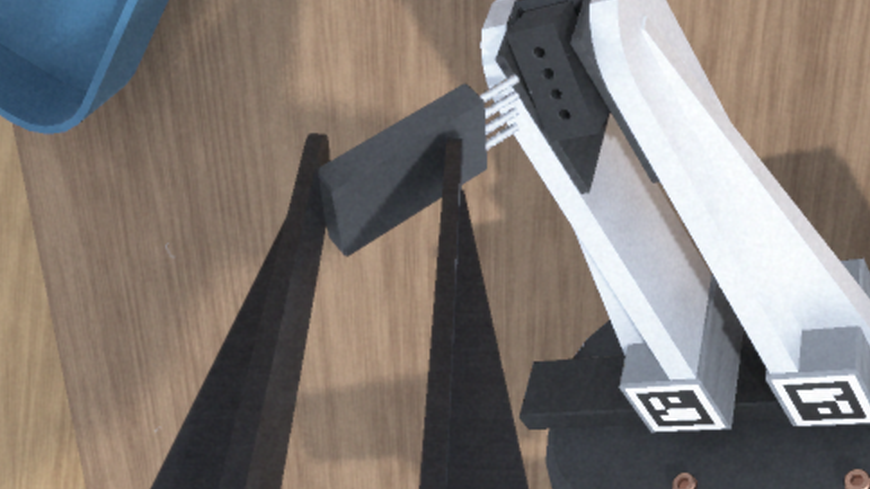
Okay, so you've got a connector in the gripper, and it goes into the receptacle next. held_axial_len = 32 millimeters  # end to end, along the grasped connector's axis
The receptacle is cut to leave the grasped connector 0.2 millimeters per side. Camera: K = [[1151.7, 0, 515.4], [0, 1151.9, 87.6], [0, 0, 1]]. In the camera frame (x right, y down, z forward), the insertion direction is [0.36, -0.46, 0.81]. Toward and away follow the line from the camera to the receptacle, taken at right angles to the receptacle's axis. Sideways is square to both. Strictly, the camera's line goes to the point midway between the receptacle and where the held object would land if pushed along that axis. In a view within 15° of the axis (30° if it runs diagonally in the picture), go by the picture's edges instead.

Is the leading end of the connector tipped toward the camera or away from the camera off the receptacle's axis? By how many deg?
27° toward
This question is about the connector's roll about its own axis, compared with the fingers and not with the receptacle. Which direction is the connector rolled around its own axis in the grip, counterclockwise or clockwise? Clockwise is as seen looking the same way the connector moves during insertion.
counterclockwise
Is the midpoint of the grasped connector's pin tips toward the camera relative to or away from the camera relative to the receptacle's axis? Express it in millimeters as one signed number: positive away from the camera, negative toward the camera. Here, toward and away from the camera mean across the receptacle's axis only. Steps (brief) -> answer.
Leading end at (516, 103), receptacle at (551, 84)
Gap along the axis ≈ 3.3 mm
Pushed straight in, it lands at (523, 92)
Its miss has a component of 23.2 px away from the camera
Scale that way ≈ 5.53 px/mm
Offset = 23.2 / 5.53 = 4.2 mm
So: 4.2
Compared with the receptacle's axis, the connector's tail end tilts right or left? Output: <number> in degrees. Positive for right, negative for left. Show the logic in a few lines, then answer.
Leading end at (516, 103)
30 mm back along its center line: (344, 206)
If it were straight, that would be at (431, 214)
The difference has a component of 78.0 px left
At about 7.63 px/mm, that's 78.0 / 7.63 = 10.2 mm
Its tail end leans asin(10.2 / 30) = 20° that way, so its leading end points right
So: -20
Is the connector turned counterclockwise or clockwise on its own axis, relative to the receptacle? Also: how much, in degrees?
33° clockwise
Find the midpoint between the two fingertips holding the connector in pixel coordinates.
(388, 155)
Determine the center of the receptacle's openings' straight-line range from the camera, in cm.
17.0 cm
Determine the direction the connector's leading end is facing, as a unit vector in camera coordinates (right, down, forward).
[0.78, -0.47, 0.42]
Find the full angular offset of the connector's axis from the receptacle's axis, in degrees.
33
